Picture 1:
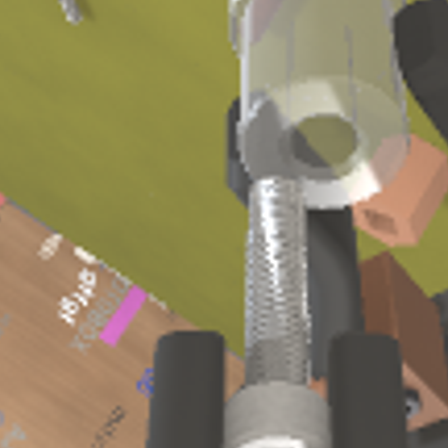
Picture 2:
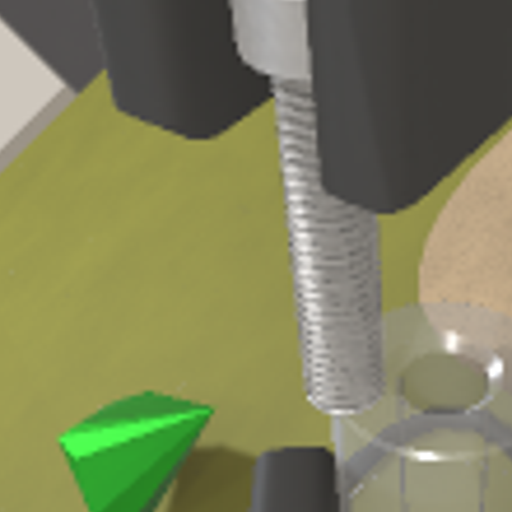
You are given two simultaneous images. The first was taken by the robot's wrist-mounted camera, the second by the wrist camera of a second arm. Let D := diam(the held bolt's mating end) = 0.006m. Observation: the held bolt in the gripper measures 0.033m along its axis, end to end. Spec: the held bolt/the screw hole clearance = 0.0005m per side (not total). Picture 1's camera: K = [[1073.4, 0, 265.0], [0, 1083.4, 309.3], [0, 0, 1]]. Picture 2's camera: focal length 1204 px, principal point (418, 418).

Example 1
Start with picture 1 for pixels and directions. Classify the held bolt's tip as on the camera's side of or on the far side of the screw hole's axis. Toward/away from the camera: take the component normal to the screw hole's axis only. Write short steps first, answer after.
Picture 1: tip at (276, 195), screw hole at (324, 148)
Picture 2: tip at (345, 389), screw hole at (443, 372)
Let g be the gap along the axis, d the offset away from picture 1's camera, and s the offset to the right in picture 1
s ≈ -5.0 mm
In picture 1 it looks 4.6 mm out along the axis: 0.65 g + 0.76 d + 0.03 s = 4.6
In picture 2 it looks -1.3 mm out along the axis: 0.73 g - 0.6 d - 0.34 s = -1.3
Solving: g = 0.6 mm, d = 5.7 mm
=> far side
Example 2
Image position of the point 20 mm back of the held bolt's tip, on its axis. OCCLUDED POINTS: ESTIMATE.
(276, 344)
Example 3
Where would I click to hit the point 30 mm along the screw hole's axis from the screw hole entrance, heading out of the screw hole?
(335, 388)
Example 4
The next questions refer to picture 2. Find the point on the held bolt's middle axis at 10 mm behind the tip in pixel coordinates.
(337, 283)
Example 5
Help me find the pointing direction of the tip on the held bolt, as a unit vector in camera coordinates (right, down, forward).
[0.01, 0.70, 0.72]
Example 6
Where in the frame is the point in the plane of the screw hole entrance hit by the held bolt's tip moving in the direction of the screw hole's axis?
(345, 395)
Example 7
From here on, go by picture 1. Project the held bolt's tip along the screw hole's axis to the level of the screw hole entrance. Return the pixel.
(276, 191)
